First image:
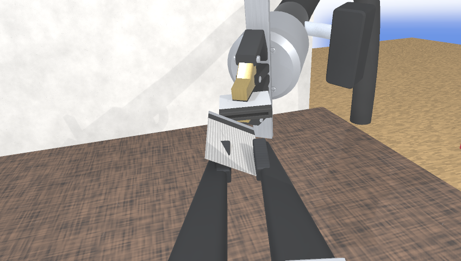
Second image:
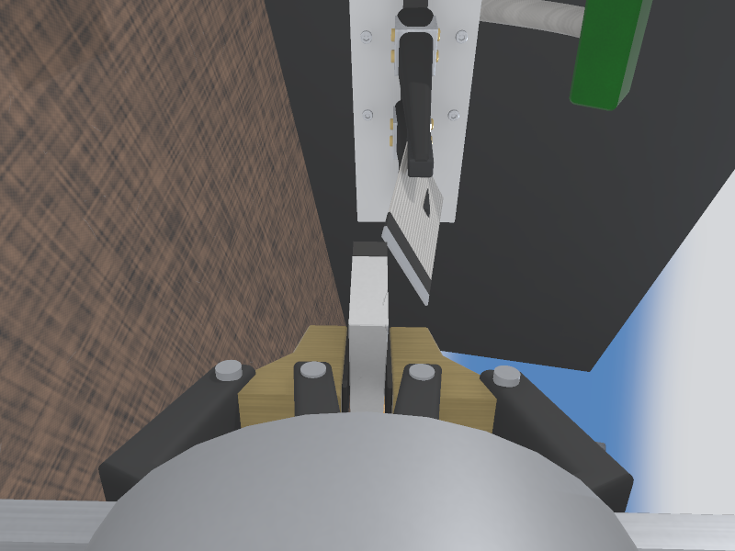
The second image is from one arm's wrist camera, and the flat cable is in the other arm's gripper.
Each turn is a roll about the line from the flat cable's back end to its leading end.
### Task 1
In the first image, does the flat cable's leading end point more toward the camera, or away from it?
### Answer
away
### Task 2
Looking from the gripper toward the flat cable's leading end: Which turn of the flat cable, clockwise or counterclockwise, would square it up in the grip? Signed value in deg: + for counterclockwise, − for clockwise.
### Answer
27
